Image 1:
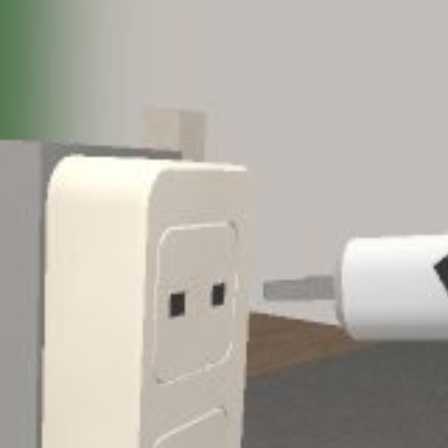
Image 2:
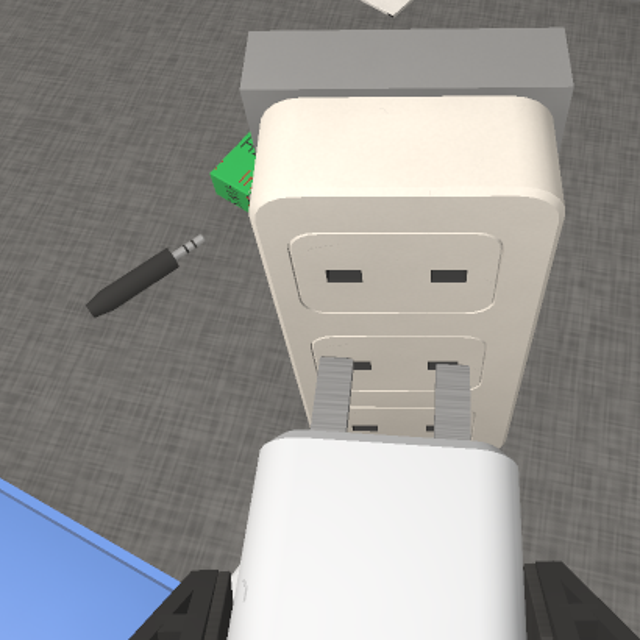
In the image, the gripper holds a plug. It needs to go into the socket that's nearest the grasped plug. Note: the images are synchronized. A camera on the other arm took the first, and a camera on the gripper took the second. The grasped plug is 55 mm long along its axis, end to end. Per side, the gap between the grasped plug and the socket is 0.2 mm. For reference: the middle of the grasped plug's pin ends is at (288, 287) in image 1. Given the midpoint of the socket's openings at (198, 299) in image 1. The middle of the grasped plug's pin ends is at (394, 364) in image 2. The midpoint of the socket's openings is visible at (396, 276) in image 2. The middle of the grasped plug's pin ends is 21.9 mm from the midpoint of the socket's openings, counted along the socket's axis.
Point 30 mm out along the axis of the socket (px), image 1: (321, 314)
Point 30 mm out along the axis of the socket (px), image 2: (395, 415)
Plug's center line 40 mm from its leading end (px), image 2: (380, 587)
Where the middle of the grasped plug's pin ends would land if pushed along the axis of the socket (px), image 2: (395, 264)
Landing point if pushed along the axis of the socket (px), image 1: (199, 277)

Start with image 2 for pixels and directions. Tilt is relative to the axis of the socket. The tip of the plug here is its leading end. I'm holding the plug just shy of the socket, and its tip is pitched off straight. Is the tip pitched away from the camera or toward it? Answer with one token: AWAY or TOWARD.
AWAY

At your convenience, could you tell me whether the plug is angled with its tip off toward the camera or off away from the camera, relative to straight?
Away

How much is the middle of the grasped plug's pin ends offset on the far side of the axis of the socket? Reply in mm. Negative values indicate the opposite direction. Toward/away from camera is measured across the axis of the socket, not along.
-5

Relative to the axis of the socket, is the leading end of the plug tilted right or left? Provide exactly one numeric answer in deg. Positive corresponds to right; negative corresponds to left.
3

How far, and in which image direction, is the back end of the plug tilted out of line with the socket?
3° to the left

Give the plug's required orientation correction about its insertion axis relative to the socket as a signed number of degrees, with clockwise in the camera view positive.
-2°
